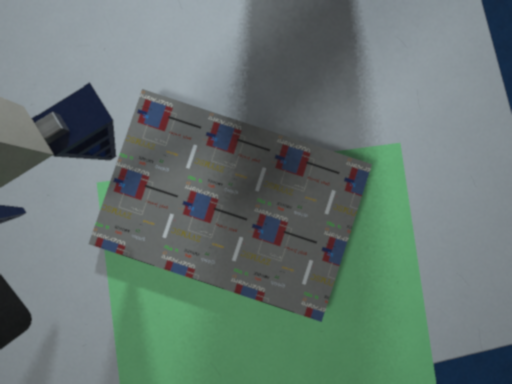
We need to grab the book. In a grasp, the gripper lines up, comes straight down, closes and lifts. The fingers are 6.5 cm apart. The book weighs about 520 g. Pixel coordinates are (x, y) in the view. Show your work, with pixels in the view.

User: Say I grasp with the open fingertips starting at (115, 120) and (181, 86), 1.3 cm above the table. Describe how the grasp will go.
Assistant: Way in: clear.
The fingers overlap it by 1.0 cm from their tips.
They meet a corner or a slope.
That's too steep for friction to hold.
Answer: It slips out as the fingers close.
